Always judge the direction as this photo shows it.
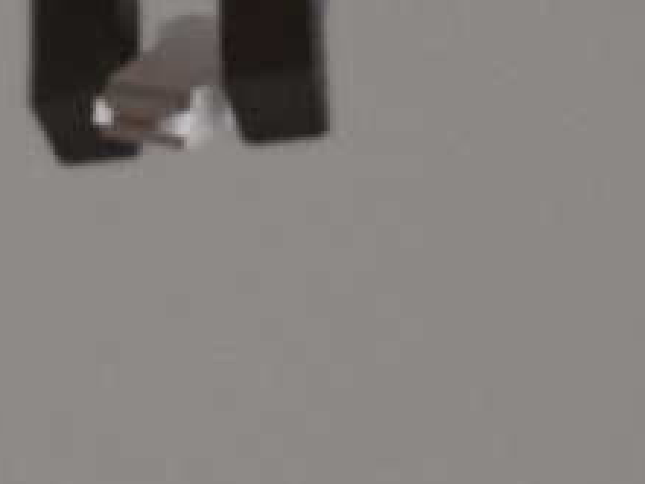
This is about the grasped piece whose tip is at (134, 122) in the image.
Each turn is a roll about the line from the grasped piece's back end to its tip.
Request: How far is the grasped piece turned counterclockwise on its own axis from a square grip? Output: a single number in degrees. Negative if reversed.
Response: -15.6
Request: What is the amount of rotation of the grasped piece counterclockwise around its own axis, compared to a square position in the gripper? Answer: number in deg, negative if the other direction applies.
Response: -15.6
